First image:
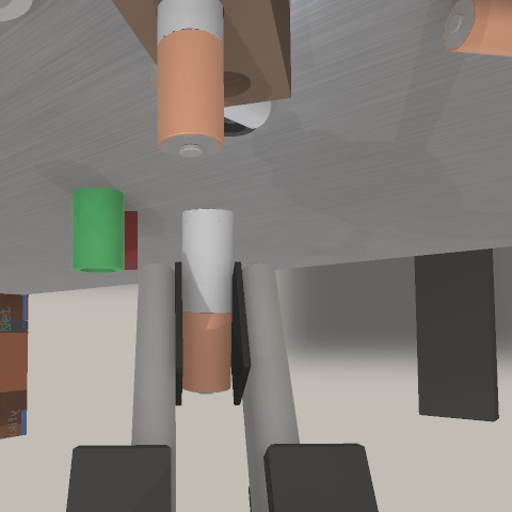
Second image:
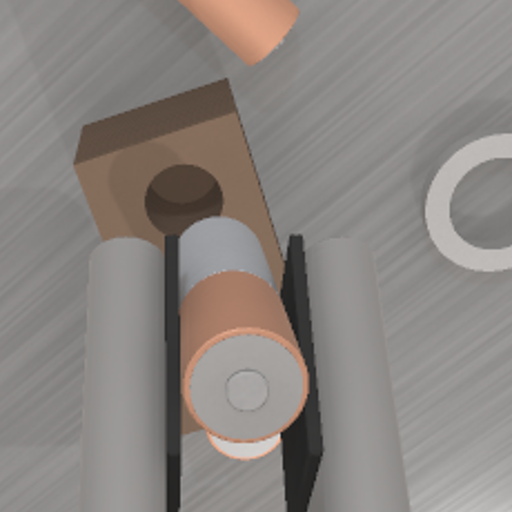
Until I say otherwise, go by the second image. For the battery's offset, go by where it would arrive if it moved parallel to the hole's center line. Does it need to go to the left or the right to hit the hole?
left

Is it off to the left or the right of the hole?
right

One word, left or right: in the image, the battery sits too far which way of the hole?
right

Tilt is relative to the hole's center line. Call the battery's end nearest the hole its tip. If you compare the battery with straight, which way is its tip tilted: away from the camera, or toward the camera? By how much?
Away from the camera, 6 degrees

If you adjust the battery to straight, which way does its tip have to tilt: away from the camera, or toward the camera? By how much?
Toward the camera, 6 degrees

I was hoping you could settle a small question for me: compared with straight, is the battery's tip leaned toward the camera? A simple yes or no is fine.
No

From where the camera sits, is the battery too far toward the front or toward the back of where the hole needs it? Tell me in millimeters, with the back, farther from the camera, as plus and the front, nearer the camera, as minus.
-2.2 mm

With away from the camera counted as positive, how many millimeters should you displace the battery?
2.2 mm
